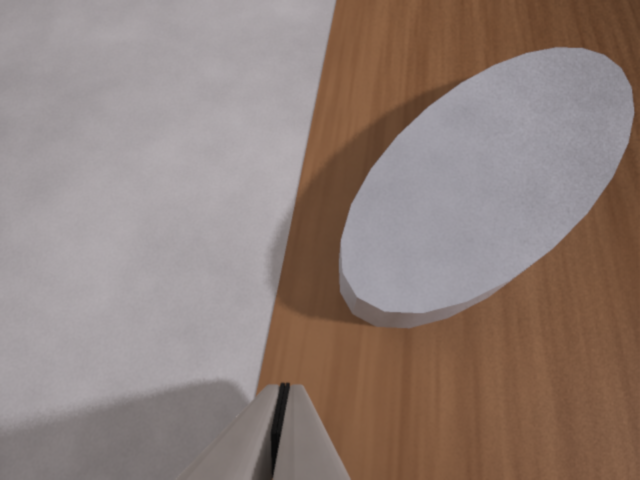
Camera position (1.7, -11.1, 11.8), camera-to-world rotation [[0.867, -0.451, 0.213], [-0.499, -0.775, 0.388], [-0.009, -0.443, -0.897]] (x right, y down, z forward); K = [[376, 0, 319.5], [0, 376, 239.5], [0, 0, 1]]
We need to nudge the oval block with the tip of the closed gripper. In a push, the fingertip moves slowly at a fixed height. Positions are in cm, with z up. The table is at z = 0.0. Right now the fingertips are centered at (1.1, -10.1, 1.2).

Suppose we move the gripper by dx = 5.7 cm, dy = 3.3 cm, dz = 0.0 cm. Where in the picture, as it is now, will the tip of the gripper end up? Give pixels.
(392, 212)

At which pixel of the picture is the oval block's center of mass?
(491, 171)

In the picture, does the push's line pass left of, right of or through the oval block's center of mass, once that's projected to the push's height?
Left of it

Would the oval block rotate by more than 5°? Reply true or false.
true
